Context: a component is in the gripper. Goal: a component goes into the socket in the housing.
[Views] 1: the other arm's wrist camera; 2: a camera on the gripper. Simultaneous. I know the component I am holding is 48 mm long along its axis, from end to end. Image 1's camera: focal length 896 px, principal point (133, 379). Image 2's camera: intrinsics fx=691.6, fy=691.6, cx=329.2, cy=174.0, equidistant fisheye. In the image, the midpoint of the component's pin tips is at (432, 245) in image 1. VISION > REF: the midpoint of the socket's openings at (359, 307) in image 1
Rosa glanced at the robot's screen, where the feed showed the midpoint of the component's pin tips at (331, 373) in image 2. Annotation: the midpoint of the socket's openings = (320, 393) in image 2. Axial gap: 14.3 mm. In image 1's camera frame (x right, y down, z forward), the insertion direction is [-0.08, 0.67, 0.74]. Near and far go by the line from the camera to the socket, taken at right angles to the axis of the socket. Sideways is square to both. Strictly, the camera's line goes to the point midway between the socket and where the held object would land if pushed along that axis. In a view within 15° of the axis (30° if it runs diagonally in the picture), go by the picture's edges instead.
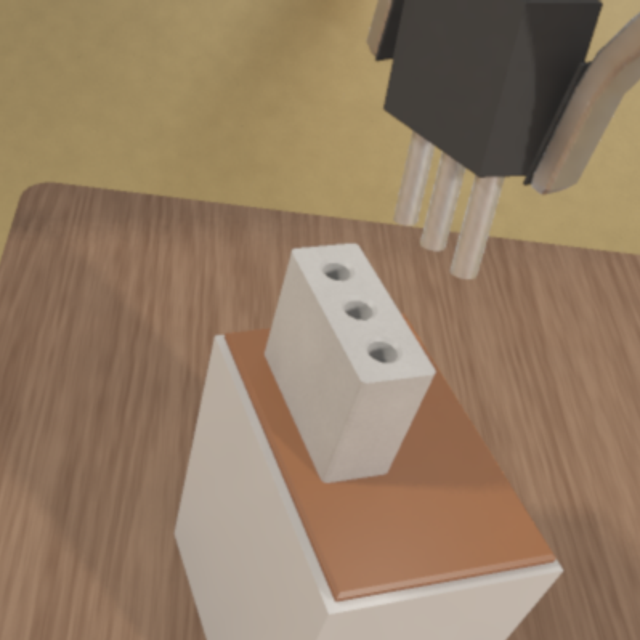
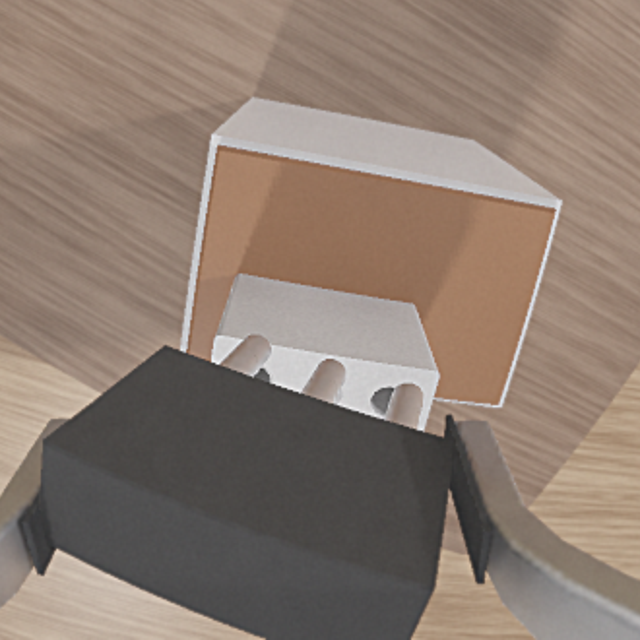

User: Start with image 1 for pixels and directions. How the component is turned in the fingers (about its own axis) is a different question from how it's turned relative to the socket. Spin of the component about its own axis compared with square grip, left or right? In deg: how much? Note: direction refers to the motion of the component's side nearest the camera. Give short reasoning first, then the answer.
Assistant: Across its tip, its midline runs from (422, 246) to (442, 245)
Square in the fingers, that would run from (424, 247) to (441, 244)
So it's rolled about 15° left
Answer: 15° left
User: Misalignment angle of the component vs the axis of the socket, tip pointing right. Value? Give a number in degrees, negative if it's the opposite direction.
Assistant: 7
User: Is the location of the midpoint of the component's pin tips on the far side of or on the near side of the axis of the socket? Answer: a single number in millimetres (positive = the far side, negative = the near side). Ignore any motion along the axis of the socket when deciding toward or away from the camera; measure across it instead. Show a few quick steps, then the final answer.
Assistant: Image 1: tip at (432, 245), socket at (359, 307)
Image 2: tip at (331, 373), socket at (320, 393)
Let g be the gap along the axis, d the offset away from image 1's camera, and s the offset to the right in image 1
s ≈ 8.9 mm
In image 1 it looks 15.7 mm out along the axis: 0.77 g + 0.64 d - 0.02 s = 15.7
In image 2 it looks -3.1 mm out along the axis: 0.49 g - 0.65 d - 0.57 s = -3.1
Solving: g = 14.2 mm, d = 7.7 mm
Answer: 7.7
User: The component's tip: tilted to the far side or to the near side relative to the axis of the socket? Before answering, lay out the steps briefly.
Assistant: If it were straight, the component would be seen about 55° from end-on
It's seen about 67° from end-on
Its rear end leans 67 - 55 = 12° to the far side, so its tip points to the near side
Answer: Near side
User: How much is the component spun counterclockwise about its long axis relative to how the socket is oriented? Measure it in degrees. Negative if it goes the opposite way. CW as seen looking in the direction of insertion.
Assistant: -3
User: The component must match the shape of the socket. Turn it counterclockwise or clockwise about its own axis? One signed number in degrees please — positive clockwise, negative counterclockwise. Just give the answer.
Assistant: -3
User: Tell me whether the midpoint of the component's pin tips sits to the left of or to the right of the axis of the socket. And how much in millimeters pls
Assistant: 8.9 mm right
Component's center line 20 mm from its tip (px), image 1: (457, 145)
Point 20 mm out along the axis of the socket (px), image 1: (387, 229)
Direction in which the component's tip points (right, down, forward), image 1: [-0.05, 0.83, 0.55]
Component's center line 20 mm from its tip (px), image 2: (296, 434)
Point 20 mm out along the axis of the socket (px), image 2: (321, 457)
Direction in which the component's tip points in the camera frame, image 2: [0.22, -0.12, 0.97]
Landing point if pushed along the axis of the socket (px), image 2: (329, 334)
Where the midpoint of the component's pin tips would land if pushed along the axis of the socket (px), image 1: (410, 299)
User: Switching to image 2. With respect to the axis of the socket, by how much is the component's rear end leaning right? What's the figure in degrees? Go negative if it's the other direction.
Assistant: -14
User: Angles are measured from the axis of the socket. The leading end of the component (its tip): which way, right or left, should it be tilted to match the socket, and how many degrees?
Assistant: Left, 14°
